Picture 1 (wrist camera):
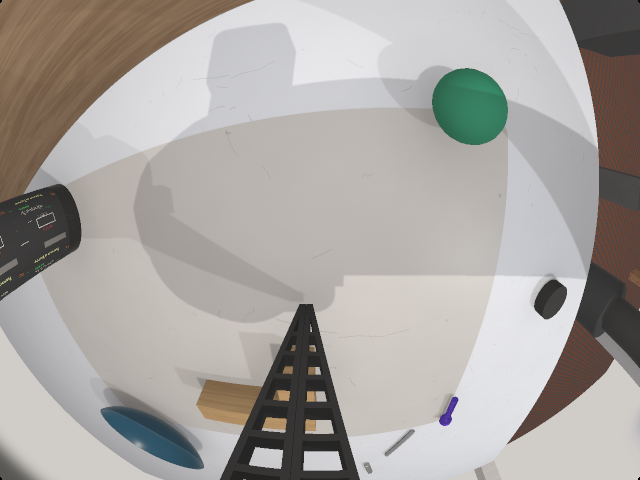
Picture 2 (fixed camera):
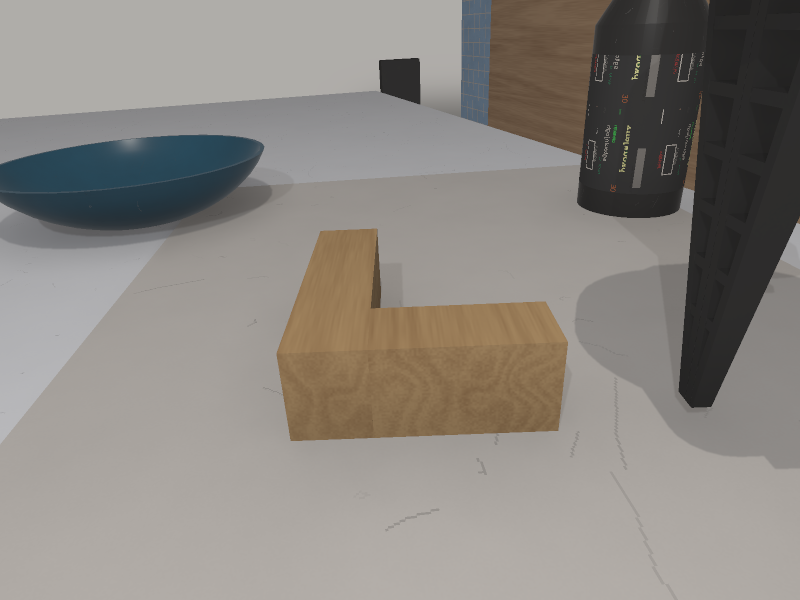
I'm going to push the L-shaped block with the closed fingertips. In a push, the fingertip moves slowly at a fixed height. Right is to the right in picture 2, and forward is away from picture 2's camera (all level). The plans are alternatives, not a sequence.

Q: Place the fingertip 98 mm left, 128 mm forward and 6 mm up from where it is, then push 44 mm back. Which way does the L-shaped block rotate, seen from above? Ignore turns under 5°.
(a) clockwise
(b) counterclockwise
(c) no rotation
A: c

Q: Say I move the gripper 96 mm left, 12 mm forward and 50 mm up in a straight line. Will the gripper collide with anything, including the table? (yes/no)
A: yes

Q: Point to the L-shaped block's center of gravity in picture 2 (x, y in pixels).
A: (379, 331)
